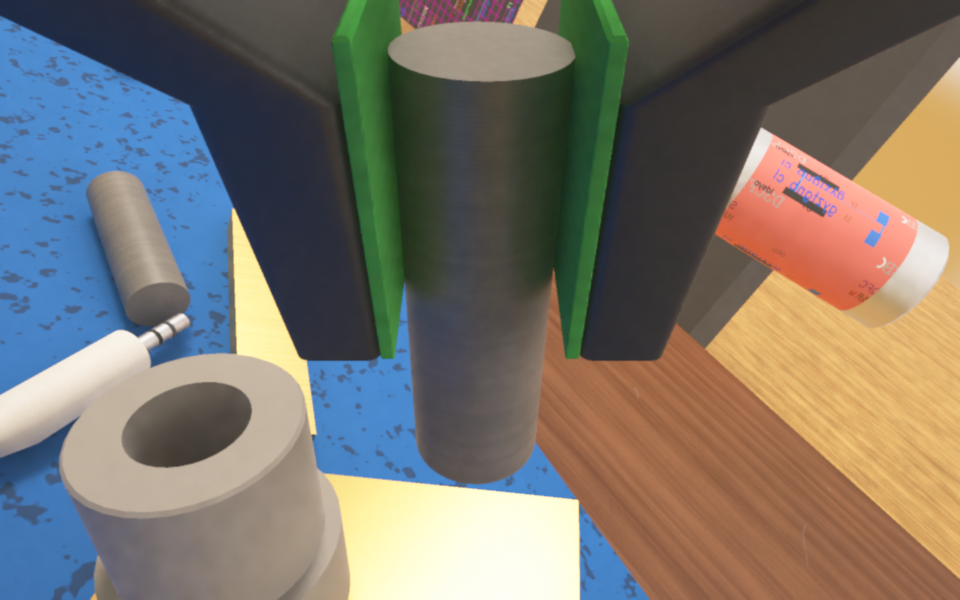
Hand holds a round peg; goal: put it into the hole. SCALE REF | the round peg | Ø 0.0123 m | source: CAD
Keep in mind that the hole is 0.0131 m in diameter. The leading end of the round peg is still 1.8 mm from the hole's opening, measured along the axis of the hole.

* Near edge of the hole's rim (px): [184, 465]

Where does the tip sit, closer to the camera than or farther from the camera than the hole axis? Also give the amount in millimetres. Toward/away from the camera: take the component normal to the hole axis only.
Closer, 12.1 mm

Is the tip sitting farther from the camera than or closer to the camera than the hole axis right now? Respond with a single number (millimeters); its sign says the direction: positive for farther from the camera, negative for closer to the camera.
-12.1

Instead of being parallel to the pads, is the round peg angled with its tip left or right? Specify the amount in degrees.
Left, 1°
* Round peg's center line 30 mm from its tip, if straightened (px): [480, 152]
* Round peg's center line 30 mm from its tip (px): [480, 167]
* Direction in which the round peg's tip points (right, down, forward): [-0.02, 0.78, 0.62]

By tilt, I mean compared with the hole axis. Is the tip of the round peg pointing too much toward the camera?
No
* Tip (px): [475, 433]
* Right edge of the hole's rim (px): [251, 410]
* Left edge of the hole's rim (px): [122, 433]
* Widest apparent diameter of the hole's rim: 135 px
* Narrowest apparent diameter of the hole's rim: 78 px
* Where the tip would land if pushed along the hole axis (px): [475, 446]
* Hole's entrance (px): [188, 421]
